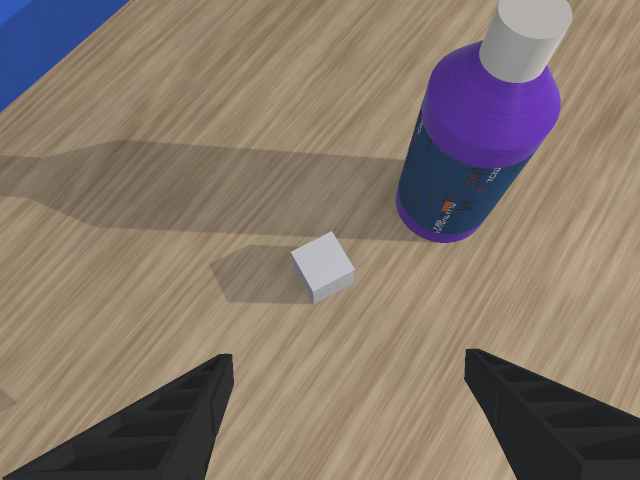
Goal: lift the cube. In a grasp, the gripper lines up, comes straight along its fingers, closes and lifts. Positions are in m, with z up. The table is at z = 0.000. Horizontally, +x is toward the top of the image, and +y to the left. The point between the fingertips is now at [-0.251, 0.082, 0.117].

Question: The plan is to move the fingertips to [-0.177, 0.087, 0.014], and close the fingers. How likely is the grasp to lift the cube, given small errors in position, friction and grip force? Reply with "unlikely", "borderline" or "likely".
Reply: likely

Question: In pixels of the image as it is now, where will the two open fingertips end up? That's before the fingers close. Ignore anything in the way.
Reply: [261, 268] and [397, 265]

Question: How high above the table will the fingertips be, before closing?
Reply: 0.014 m
